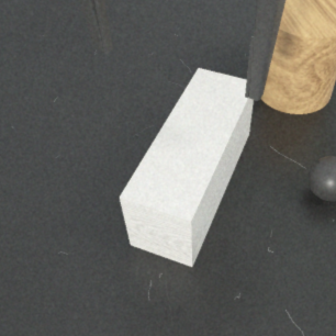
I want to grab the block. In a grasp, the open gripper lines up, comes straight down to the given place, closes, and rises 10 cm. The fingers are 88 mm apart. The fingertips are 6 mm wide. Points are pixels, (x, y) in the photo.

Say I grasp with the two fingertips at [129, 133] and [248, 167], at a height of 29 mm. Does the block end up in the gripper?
Yes
